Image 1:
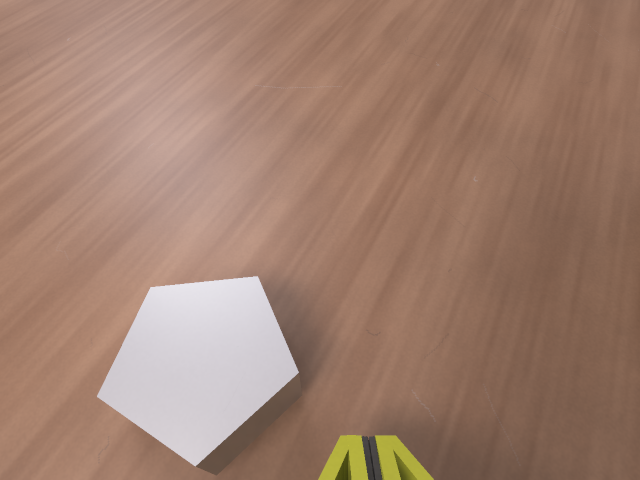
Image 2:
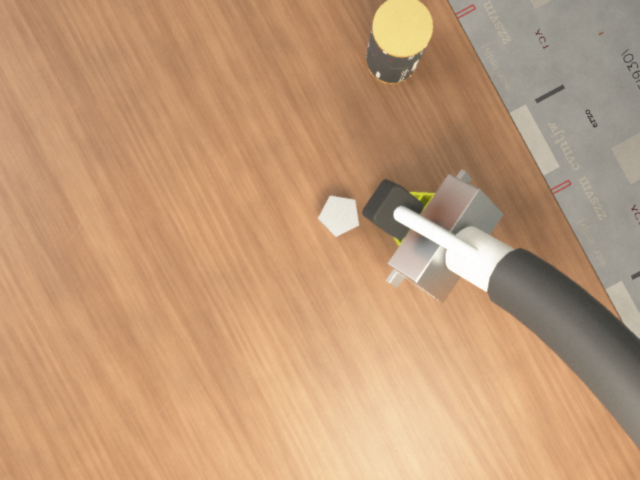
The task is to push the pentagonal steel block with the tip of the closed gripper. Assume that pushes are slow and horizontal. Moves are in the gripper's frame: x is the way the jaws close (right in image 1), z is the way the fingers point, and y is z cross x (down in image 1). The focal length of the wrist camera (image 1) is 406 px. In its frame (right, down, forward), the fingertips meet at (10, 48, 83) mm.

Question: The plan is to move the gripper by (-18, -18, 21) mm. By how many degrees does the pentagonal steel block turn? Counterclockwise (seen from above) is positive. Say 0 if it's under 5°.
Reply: 32

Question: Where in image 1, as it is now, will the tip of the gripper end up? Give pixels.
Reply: (285, 343)
